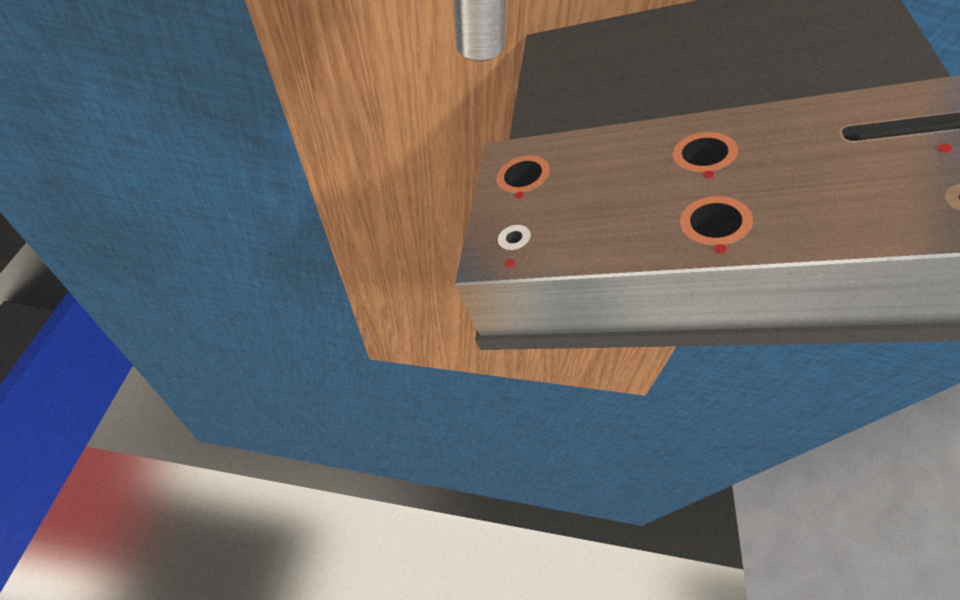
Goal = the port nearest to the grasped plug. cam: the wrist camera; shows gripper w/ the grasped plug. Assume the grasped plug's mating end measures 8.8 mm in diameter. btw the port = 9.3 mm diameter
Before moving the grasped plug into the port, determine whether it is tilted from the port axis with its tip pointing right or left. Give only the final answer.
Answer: Left

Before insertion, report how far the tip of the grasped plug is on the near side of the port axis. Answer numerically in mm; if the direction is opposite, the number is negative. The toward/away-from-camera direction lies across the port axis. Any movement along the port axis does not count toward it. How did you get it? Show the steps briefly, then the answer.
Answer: Tip at x=479, y=51, port at x=522, y=173
Gap along the axis ≈ 34.4 mm
Pushed straight in, it lands at x=520, y=191
Its miss has a component of 16.0 px to the near side
Scale that way ≈ 2.77 px/mm
Offset = 16.0 / 2.77 = 5.8 mm
So: +5.8

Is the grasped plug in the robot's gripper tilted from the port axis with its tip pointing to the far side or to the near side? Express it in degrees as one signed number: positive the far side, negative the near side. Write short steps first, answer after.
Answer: If it were straight, the grasped plug would be seen about 64° from end-on
It's seen about 56° from end-on
Its tail end leans 64 - 56 = 8° to the near side, so its tip points to the far side
So: +8

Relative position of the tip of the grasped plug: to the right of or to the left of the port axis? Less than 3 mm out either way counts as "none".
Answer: none
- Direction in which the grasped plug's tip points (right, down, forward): [0.00, 0.51, 0.86]
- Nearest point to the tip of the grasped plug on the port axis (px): x=484, y=33
